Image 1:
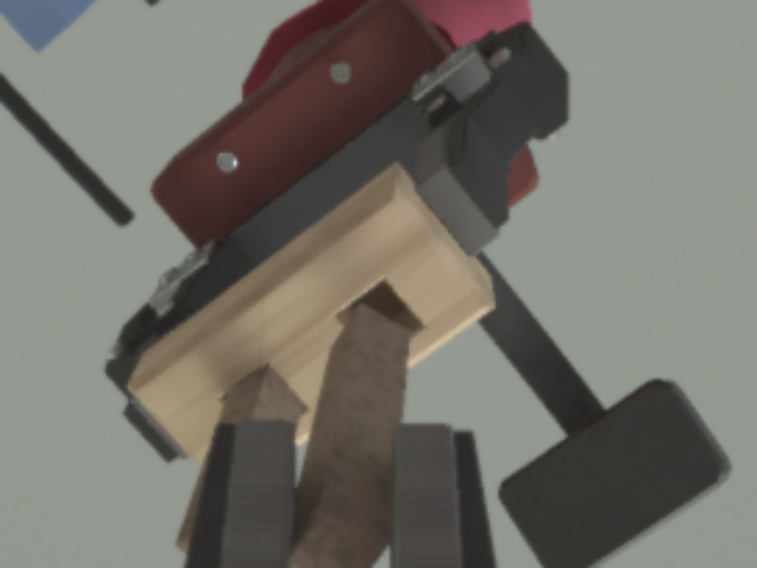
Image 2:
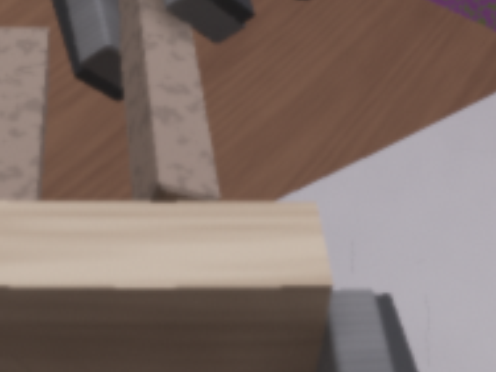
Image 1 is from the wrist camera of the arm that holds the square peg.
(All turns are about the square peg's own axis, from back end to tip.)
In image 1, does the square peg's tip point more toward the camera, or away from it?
Away
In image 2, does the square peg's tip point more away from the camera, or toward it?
Toward
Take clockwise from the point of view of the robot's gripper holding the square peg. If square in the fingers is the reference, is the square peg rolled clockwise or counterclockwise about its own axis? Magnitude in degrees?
Clockwise, 29°
